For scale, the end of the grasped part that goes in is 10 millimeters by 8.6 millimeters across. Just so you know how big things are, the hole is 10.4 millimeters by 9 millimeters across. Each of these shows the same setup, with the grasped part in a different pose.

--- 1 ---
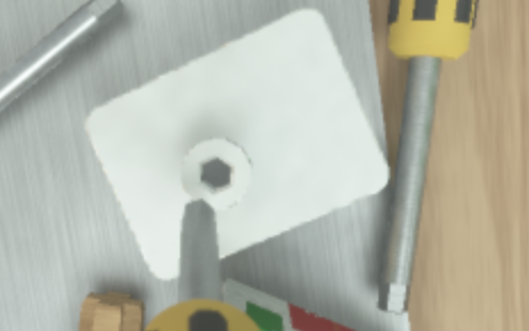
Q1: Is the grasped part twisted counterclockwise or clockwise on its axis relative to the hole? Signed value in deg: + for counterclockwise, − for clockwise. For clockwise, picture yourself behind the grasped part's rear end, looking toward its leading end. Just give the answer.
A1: -6.3
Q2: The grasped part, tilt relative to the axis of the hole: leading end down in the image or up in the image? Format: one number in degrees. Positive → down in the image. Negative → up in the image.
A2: -11.5
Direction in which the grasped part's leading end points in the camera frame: [0.08, -0.34, 0.94]
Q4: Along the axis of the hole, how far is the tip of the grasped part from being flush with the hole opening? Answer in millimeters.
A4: Unclear when looking along the axis: about 7 to 31 mm. A side view would help.

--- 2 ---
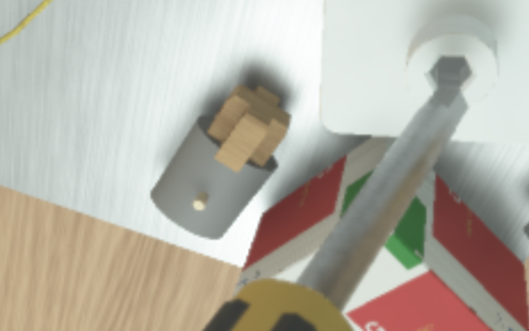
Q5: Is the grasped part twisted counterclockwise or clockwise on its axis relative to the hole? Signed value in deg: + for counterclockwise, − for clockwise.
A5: 0.0
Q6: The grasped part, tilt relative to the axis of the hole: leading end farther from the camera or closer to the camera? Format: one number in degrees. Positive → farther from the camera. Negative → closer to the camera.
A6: -0.7
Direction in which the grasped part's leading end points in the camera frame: [0.56, -0.57, 0.60]
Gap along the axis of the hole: 11.8 mm

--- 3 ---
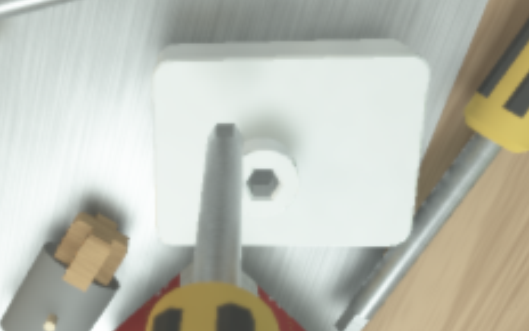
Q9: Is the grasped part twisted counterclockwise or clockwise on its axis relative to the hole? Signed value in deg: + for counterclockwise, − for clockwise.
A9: 0.9
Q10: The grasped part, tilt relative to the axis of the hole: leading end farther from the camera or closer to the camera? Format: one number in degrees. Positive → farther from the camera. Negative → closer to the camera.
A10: -8.1
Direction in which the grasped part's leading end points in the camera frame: [0.13, -0.53, 0.84]
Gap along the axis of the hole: 11.8 mm

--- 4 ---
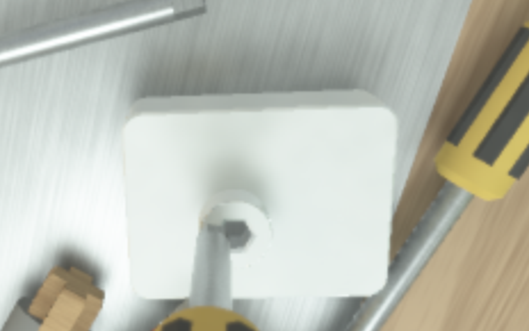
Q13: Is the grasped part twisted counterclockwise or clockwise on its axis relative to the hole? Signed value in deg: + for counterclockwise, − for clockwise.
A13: -10.8
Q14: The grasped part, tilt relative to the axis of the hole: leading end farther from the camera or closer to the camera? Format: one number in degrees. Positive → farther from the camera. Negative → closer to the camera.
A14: 4.2
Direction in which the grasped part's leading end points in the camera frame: [0.12, -0.27, 0.95]
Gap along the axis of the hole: 2.5 mm

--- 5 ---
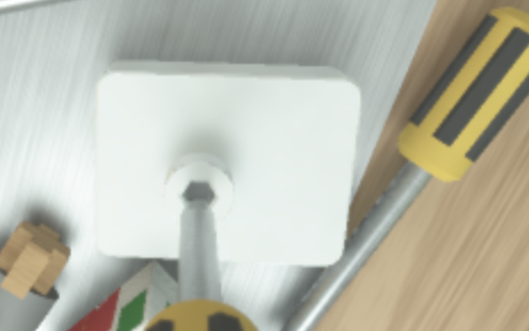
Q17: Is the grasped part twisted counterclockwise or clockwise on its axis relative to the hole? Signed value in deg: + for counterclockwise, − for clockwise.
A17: 4.2
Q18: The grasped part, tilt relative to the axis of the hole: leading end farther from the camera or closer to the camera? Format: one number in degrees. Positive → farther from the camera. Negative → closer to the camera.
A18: 0.0
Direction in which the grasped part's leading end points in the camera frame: [0.08, -0.34, 0.94]
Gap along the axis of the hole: 11.6 mm

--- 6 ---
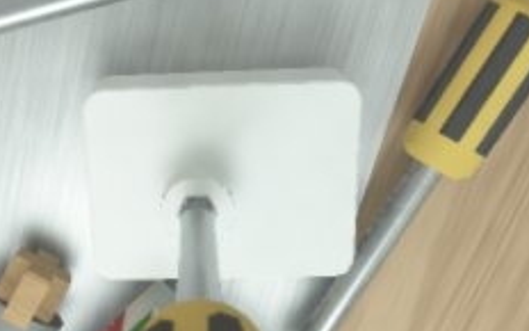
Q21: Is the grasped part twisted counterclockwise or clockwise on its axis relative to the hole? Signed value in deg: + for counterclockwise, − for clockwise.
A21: 0.0
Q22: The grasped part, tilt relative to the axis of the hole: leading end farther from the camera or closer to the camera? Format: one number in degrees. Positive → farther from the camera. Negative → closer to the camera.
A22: 0.0
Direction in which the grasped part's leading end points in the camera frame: [0.08, -0.34, 0.94]
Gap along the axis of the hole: 0.1 mm

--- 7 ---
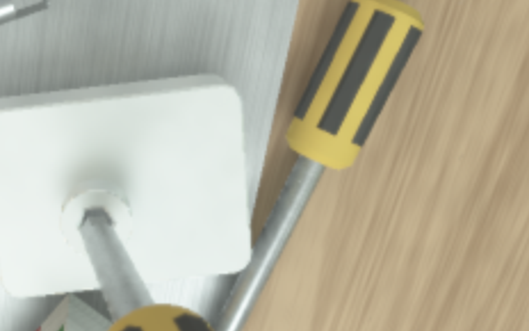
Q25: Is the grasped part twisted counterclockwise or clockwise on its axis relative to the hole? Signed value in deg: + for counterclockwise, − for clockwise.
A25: -4.7
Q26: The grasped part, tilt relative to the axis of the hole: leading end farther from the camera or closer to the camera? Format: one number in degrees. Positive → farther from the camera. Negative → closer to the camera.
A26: 1.4
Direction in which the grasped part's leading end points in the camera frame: [-0.18, -0.30, 0.94]
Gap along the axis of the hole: 5.5 mm

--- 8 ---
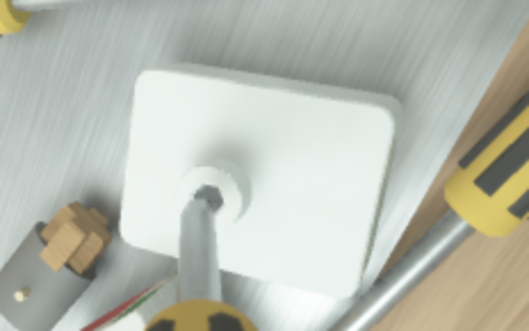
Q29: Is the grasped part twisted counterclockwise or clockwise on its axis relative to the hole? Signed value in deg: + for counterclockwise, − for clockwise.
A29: 8.2
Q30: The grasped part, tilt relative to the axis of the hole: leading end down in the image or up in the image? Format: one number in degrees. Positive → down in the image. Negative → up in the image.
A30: -3.0
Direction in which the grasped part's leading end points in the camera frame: [0.08, -0.34, 0.94]
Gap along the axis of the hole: 13.1 mm
